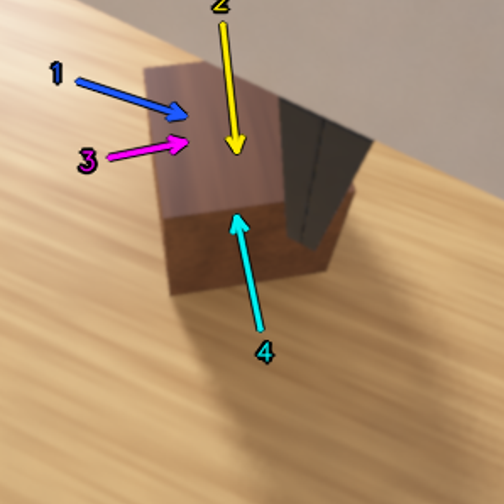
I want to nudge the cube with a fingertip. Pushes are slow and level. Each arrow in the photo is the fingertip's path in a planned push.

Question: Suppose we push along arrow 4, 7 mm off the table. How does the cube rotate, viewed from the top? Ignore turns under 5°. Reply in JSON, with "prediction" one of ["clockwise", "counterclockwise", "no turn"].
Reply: {"prediction": "no turn"}
